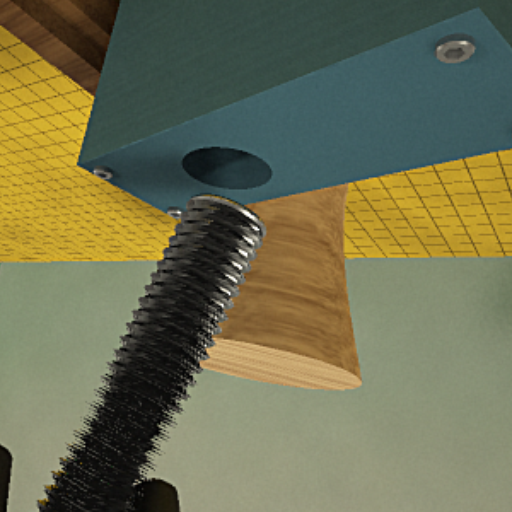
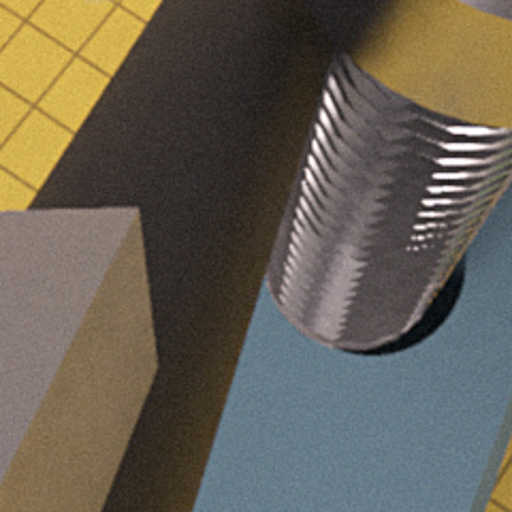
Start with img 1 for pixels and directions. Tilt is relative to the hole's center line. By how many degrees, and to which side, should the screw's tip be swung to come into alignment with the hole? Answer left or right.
14 degrees, left
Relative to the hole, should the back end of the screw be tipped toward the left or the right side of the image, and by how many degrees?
Toward the right side, 14 degrees
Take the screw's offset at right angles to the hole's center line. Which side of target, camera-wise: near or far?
Near.
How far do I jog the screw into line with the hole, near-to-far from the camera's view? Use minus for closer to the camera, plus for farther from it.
+1.2 mm
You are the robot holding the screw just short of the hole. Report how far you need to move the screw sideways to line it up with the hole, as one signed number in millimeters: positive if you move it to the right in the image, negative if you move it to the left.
-2.4 mm
